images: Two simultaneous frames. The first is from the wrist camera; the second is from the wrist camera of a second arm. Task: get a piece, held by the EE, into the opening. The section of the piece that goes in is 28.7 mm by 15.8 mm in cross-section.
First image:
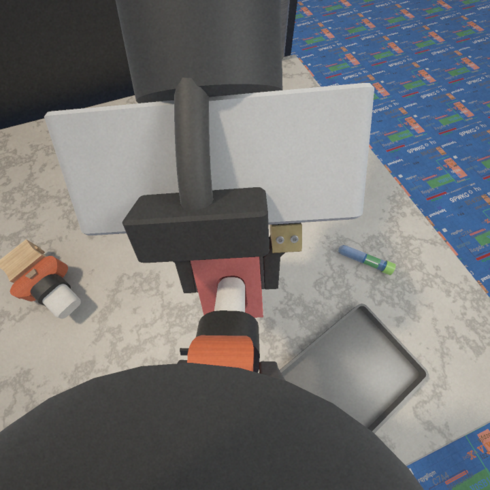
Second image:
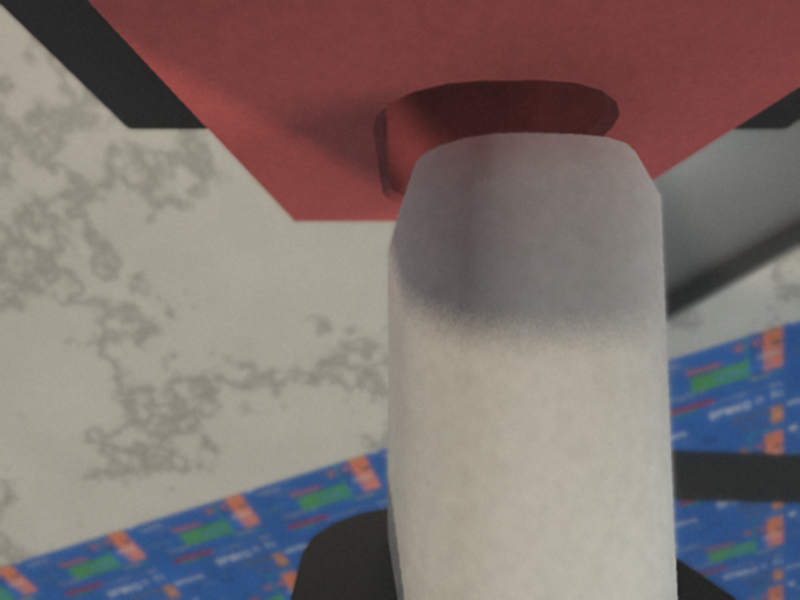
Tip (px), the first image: (232, 293)
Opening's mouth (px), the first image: (232, 294)
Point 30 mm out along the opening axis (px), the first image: (229, 334)
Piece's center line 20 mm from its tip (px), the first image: (230, 319)
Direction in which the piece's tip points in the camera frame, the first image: [0.02, -0.55, 0.84]
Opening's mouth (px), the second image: (476, 165)
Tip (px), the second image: (492, 197)
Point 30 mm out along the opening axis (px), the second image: (481, 507)
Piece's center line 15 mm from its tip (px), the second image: (495, 386)
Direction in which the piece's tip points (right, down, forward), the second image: [0.00, -1.00, 0.07]
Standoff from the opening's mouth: 4.2 mm
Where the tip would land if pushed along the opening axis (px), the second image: (491, 145)
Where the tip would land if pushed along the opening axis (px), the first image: (232, 288)
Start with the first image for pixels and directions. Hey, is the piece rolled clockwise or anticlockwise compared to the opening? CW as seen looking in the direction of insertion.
Clockwise
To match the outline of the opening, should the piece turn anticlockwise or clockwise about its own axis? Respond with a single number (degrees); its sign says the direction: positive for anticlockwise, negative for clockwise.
+5.3
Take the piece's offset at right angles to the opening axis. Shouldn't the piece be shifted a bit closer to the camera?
No
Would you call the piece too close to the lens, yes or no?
Yes
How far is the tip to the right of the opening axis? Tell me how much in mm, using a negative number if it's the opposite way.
-0.3
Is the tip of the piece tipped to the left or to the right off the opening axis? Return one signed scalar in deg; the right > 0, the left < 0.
0.0
